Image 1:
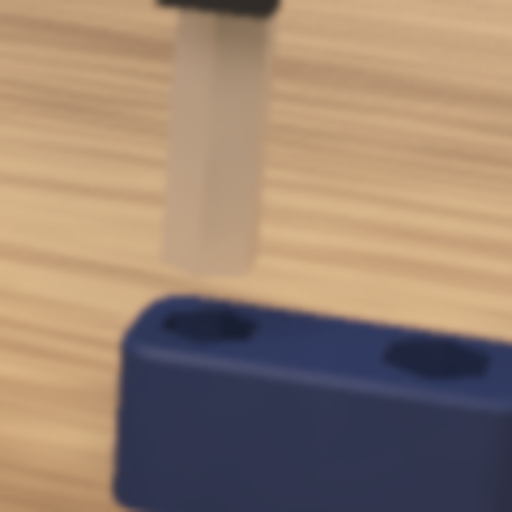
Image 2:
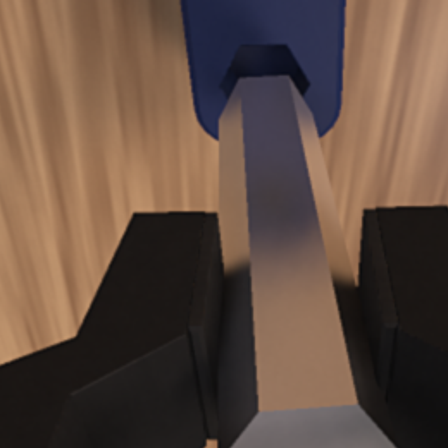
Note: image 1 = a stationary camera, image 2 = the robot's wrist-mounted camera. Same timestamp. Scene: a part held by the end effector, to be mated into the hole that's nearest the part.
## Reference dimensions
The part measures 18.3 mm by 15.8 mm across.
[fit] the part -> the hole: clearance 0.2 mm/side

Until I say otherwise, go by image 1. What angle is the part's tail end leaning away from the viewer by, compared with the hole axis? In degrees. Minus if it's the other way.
-3.1

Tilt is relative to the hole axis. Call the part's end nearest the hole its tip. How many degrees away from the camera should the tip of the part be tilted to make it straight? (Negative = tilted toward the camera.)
-3.1°

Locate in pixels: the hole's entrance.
(210, 324)

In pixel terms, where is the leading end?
(209, 259)

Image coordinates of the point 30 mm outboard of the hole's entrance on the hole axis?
(222, 166)

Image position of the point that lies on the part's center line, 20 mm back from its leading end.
(217, 155)

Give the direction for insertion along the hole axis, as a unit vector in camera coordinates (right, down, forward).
[-0.07, 0.94, 0.33]

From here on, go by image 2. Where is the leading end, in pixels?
(265, 116)

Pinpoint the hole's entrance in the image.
(264, 85)

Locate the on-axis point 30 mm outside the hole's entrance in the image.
(264, 156)

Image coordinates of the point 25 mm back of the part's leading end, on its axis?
(273, 181)

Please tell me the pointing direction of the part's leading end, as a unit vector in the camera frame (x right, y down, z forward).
[-0.07, -0.66, 0.75]

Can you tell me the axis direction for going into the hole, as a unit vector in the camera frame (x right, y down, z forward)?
[-0.02, -0.67, 0.74]

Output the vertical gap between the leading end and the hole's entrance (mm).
12.4

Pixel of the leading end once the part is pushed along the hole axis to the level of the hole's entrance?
(265, 90)

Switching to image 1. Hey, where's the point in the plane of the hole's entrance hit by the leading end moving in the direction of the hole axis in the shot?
(204, 324)
